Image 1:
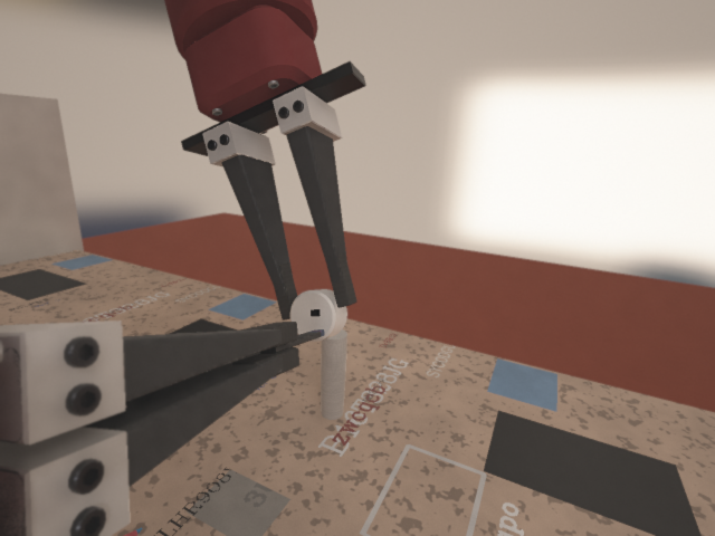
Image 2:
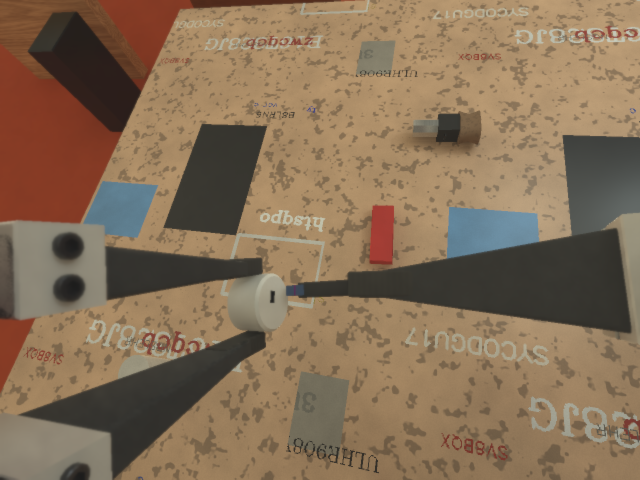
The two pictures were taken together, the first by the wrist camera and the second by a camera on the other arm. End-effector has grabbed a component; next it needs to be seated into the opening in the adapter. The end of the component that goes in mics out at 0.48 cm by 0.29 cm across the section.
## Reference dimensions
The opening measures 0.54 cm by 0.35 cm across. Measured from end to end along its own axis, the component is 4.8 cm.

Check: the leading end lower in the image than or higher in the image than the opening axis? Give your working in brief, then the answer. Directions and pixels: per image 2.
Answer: Leading end at x=287, y=290, opening at x=272, y=296
Gap along the axis ≈ 2.0 mm
Pushed straight in, it lands at x=284, y=290
Its miss has a component of 5.8 px up in the image
Scale that way ≈ 2.18 px/mm
Offset = 5.8 / 2.18 = 2.7 mm
Answer: higher
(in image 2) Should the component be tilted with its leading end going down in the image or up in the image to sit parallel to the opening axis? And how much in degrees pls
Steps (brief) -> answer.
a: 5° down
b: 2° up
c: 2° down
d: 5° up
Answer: Leading end at x=287, y=290
30 mm back along its center line: x=346, y=287
If it were straight, that would be at x=346, y=290
The difference has a component of 2.7 px up in the image
At about 2.31 px/mm, that's 2.7 / 2.31 = 1.2 mm
Its back end leans asin(1.2 / 30) = 2° that way, so its leading end points down in the image
Answer: b
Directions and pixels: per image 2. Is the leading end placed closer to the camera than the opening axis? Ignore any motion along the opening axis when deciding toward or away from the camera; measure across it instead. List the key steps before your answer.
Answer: Image 2: leading end at x=287, y=290, opening at x=272, y=296
Image 1: leading end at x=320, y=332, opening at x=315, y=312
Let g be the gap along the axis, d the offset away from image 2's camera, and s the offset downward in image 2
s ≈ -2.7 mm
In image 2 it looks 7.1 mm out along the axis: 0.83 g + 0.56 d + 0.01 s = 7.1
In image 1 it looks 9.9 mm across the axis (down is positive): 0.99 d - 0.11 s = 9.9
Solving: g = 2.0 mm, d = 9.7 mm
Answer: no
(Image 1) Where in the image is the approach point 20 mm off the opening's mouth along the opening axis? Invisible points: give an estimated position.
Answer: x=295, y=317
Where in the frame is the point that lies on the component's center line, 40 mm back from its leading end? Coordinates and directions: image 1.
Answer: x=278, y=346
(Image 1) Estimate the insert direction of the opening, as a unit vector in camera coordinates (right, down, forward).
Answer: [0.36, 0.01, 0.93]
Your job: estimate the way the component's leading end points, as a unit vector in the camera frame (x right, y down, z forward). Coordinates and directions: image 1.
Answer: [0.32, 0.02, 0.95]
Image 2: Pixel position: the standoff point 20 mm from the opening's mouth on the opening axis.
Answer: x=311, y=296
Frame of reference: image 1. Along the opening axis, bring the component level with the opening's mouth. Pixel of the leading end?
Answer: x=321, y=331
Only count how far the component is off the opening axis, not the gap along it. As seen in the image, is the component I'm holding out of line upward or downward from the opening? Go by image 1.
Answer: downward
